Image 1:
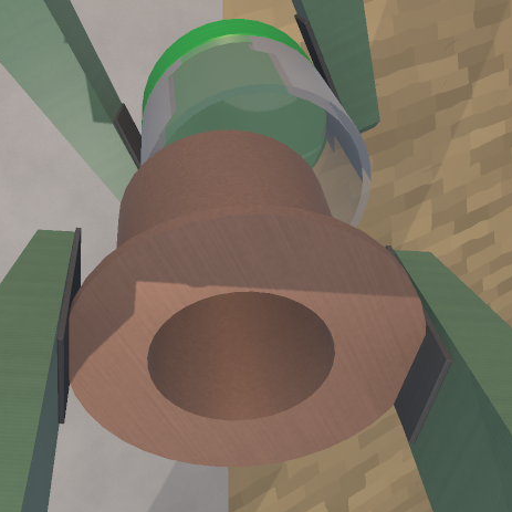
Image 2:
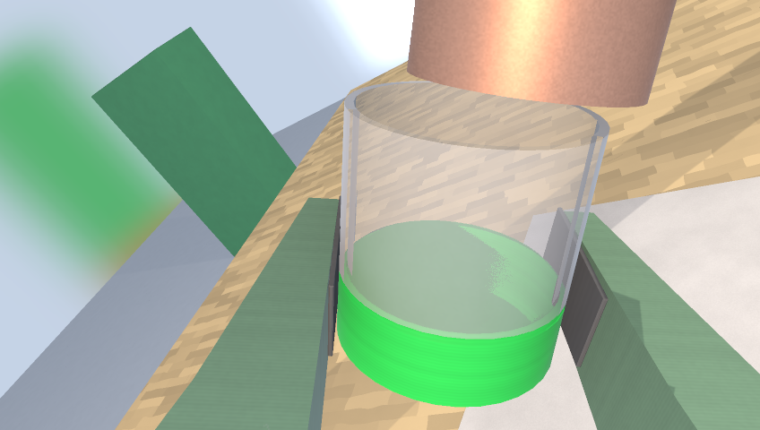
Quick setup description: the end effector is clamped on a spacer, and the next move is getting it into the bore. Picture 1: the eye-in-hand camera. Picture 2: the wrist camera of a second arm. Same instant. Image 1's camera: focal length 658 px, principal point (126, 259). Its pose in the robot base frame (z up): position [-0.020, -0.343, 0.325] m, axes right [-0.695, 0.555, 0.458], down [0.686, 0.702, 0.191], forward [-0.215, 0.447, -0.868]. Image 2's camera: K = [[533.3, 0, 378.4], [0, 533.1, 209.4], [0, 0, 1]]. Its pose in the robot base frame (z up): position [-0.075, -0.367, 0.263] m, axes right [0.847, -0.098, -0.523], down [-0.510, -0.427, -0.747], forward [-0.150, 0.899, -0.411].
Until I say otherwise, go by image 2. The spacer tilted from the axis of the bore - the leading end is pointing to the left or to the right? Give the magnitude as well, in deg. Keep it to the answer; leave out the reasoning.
Left, 1°
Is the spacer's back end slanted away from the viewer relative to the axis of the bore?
Yes
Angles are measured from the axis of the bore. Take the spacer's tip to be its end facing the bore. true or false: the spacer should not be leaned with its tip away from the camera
false
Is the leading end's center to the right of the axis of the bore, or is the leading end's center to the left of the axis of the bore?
Right
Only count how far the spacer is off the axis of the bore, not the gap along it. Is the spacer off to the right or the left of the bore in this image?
The right
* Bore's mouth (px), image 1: (254, 195)
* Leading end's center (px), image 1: (220, 222)
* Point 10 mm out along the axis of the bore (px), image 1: (262, 224)
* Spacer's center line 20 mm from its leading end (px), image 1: (231, 299)
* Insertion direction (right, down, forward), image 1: [0.03, -0.55, 0.83]
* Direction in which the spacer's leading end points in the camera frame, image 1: [0.03, -0.62, 0.79]
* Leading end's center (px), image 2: (521, 83)
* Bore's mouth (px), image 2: (473, 108)
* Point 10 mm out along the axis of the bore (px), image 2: (482, 41)
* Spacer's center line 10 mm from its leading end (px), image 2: (535, 13)
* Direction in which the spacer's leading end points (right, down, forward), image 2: [-0.10, 0.93, 0.36]
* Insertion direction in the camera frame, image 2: [-0.06, 0.90, 0.42]
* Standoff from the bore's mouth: 4.3 mm
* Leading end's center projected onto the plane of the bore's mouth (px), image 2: (517, 111)
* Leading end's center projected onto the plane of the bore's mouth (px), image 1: (218, 209)
